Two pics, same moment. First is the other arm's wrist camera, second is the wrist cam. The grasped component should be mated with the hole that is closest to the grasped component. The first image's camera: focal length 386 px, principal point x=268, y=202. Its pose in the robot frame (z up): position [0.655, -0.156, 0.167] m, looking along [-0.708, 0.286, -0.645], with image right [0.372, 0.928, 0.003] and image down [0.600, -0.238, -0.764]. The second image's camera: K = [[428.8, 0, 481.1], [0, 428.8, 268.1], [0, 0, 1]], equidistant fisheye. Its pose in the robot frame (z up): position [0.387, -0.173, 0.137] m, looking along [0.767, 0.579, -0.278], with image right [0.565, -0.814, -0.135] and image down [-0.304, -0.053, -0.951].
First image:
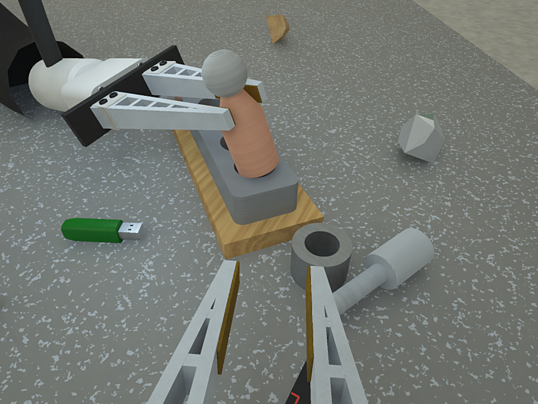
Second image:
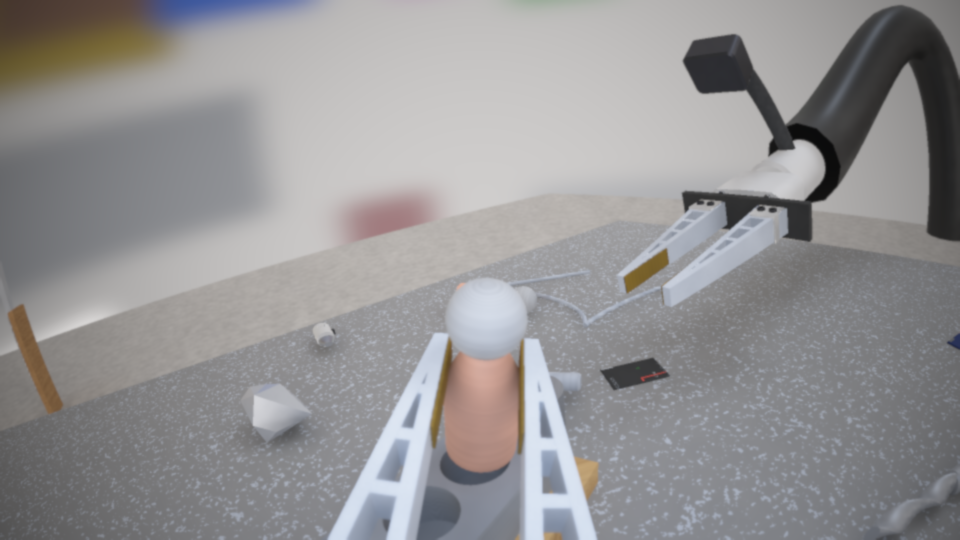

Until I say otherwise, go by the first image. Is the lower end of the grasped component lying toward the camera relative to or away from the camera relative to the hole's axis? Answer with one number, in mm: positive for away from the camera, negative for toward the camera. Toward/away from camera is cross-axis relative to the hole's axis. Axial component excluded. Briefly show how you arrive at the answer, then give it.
The first image: lower end at x=258, y=164, hole at x=254, y=165
The second image: lower end at x=480, y=444, hole at x=474, y=460
Let g be the gap along the axis, d the offset away from the first image's camera, and s the offset to the right in the first image
s ≈ 2.2 mm
In the first image it looks 0.2 mm out along the axis: 0.82 g + 0.57 d = 0.2
In the second image it looks 3.2 mm across the axis (right is positive): -0.89 d - 0.46 s = 3.2
Solving: g = 3.5 mm, d = -4.7 mm
=> -4.7

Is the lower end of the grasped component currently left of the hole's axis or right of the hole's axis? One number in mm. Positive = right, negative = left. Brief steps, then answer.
Lower end at x=258, y=164, hole at x=254, y=165
Gap along the axis ≈ 3.6 mm
Pushed straight in, it lands at x=258, y=169
Its miss has a component of 3.6 px right
Scale that way ≈ 1.67 px/mm
Offset = 3.6 / 1.67 = 2.2 mm
=> 2.2

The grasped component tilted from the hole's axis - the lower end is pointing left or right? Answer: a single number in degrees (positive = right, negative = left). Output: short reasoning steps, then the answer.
Lower end at x=258, y=164
50 mm back along its center line: x=229, y=86
If it were straight, that would be at x=257, y=82
The difference has a component of 27.9 px left
At about 1.98 px/mm, that's 27.9 / 1.98 = 14.1 mm
Its rear end leans asin(14.1 / 50) = 16° that way, so its lower end points right
=> 16
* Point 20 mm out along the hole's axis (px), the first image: x=254, y=136
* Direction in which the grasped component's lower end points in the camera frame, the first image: [0.28, 0.73, 0.62]
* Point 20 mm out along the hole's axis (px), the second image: x=466, y=416
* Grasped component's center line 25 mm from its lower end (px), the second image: x=482, y=398
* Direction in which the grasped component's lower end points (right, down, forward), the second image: [-0.03, 0.87, 0.50]
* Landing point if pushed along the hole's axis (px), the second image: x=482, y=451

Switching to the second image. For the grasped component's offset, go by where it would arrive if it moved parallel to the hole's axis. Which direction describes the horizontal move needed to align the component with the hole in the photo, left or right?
Left

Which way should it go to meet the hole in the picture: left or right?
Left
